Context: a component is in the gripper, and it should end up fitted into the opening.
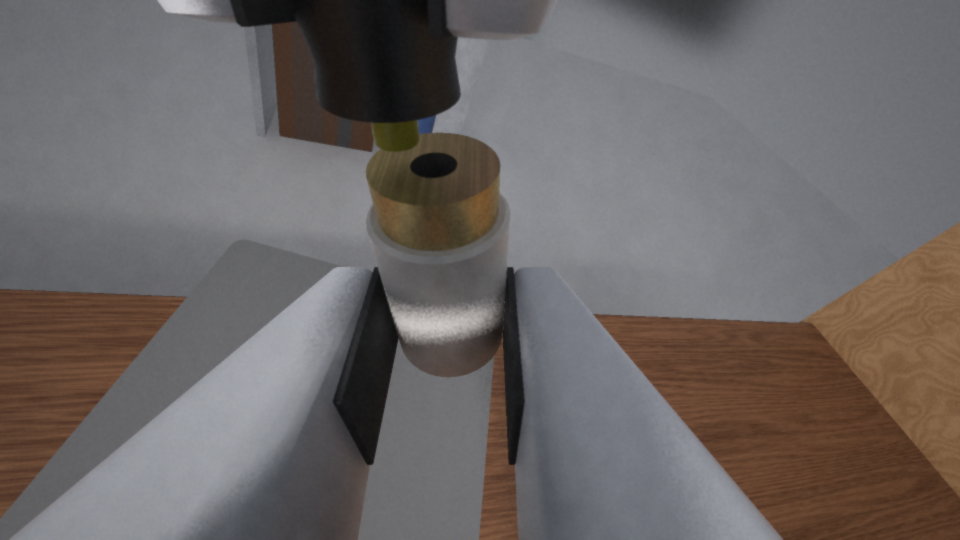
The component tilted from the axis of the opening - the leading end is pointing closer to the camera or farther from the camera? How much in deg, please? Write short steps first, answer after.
Leading end at (397, 141)
10 mm back along its center line: (384, 42)
If it were straight, that would be at (379, 42)
The difference has a component of 0.4 px farther from the camera
At about 3.33 px/mm, that's 0.4 / 3.33 = 0.1 mm
Its tail end leans asin(0.1 / 10) = 1° that way, so its leading end points closer to the camera
Answer: Closer, 1 deg
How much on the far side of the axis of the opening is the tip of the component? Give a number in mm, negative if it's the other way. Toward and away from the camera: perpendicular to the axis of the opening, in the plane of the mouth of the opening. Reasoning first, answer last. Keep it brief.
Leading end at (397, 141), opening at (433, 164)
Gap along the axis ≈ 2.5 mm
Pushed straight in, it lands at (400, 160)
Its miss has a component of 7.6 px farther from the camera
Scale that way ≈ 4.57 px/mm
Offset = 7.6 / 4.57 = 1.7 mm
Answer: 1.7
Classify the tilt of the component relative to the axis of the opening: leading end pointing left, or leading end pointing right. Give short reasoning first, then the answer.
Leading end at (397, 141)
10 mm back along its center line: (384, 42)
If it were straight, that would be at (379, 42)
The difference has a component of 4.9 px right
At about 10.82 px/mm, that's 4.9 / 10.82 = 0.5 mm
Its tail end leans asin(0.5 / 10) = 3° that way, so its leading end points left
Answer: Left
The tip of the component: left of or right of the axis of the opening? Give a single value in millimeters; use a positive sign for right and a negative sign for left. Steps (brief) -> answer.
Leading end at (397, 141), opening at (433, 164)
Gap along the axis ≈ 2.5 mm
Pushed straight in, it lands at (400, 160)
Its miss has a component of 32.4 px left
Scale that way ≈ 8.65 px/mm
Offset = 32.4 / 8.65 = 3.7 mm
Answer: -3.7
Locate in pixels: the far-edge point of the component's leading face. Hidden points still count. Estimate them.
(396, 130)
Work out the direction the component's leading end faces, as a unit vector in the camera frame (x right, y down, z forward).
[-0.04, 0.71, 0.71]
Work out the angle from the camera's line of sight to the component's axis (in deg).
63 deg
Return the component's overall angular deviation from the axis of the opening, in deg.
3 deg
